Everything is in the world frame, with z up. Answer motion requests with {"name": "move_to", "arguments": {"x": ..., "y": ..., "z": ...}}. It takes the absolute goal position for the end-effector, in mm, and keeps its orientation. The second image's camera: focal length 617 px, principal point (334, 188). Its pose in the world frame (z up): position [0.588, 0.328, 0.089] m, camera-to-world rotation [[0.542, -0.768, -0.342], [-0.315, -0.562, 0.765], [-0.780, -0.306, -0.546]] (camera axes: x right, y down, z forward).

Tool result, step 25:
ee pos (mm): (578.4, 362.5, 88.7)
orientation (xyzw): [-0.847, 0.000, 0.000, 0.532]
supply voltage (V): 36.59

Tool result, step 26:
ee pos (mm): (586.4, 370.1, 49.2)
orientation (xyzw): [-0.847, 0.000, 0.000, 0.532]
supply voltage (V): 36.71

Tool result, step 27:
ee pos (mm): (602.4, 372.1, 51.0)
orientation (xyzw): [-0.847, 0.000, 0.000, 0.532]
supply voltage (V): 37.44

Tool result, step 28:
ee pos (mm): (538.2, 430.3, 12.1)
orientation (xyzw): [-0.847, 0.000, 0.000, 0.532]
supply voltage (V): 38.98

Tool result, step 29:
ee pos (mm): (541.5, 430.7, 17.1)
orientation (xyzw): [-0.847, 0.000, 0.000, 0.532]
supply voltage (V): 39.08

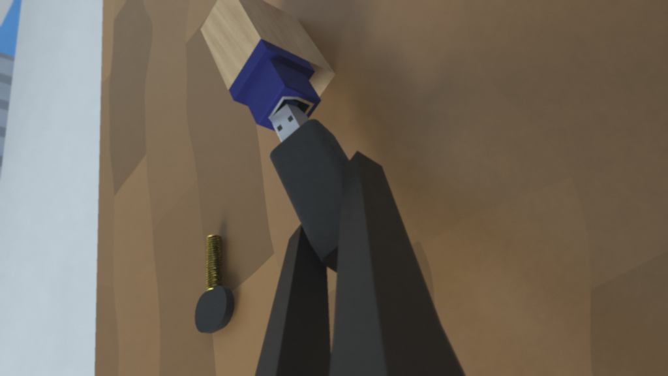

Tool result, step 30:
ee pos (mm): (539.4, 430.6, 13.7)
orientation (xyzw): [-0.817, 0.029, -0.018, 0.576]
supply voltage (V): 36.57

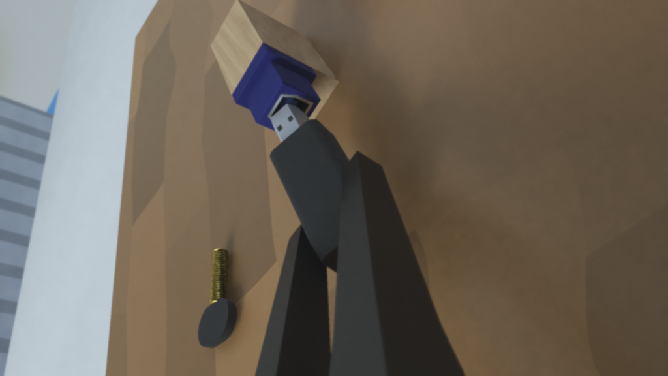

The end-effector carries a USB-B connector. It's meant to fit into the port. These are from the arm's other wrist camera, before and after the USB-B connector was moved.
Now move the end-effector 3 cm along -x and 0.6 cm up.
{"name": "move_to", "arguments": {"x": 509.4, "y": 430.6, "z": 19.7}}
